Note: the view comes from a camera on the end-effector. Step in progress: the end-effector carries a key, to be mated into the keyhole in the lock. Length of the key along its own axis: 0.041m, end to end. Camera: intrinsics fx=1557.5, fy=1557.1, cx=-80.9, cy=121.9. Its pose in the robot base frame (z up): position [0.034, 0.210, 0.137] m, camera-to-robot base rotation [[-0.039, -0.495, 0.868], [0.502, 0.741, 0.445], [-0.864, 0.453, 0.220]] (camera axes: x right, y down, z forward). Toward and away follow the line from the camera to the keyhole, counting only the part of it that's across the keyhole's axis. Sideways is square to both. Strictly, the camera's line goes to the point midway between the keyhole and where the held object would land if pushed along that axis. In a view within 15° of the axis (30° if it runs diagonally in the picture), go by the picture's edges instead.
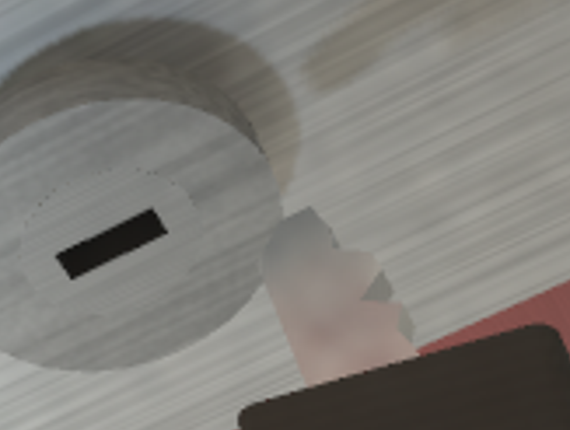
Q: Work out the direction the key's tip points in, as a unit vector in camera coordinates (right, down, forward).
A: [-0.09, -0.56, 0.82]
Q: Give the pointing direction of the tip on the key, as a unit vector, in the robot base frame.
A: [1.00, -0.10, 0.00]
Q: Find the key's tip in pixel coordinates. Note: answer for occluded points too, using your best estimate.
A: (301, 224)
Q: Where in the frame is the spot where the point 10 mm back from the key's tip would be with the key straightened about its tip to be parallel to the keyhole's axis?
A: (345, 319)
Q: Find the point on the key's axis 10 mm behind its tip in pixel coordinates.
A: (345, 319)
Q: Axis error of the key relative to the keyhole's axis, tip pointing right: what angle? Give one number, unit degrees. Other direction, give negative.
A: 0
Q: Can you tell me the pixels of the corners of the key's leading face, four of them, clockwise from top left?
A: (280, 220), (310, 206), (322, 229), (292, 243)
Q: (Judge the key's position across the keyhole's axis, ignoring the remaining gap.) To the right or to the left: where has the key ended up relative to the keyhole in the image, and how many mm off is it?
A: To the right, 13.1 mm
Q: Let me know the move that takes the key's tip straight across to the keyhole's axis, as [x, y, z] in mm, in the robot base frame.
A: [-0.2, -2.3, 12.9]
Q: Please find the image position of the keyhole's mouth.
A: (111, 243)
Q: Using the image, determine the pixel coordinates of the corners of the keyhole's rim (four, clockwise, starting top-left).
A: (54, 254), (152, 206), (168, 232), (71, 279)
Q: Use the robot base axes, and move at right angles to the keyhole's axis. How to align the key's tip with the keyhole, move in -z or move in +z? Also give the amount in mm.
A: +z, 12.9 mm
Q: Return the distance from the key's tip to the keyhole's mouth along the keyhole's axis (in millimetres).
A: 4.5 mm
